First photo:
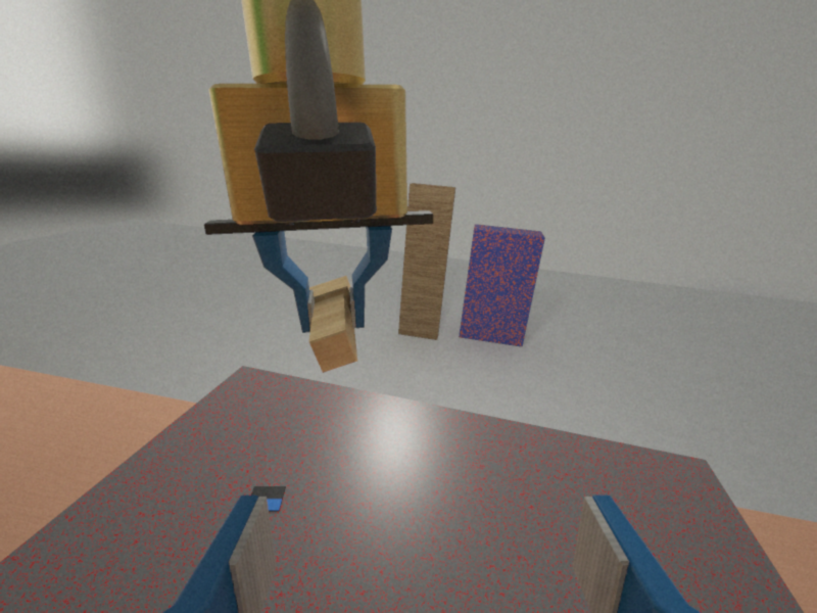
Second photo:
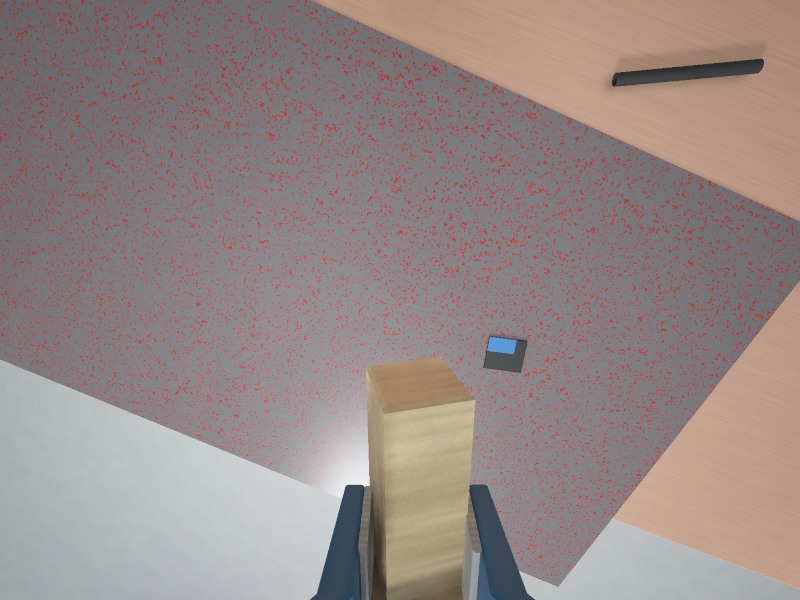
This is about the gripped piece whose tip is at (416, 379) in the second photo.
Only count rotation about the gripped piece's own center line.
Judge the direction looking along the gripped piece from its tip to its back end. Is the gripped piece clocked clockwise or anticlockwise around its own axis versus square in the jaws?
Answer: anticlockwise

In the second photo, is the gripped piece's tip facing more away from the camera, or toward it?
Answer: toward

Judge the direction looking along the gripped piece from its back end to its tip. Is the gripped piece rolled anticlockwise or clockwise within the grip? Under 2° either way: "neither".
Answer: clockwise

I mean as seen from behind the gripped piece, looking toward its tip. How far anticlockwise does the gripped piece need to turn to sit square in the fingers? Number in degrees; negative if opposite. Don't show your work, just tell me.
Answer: 15
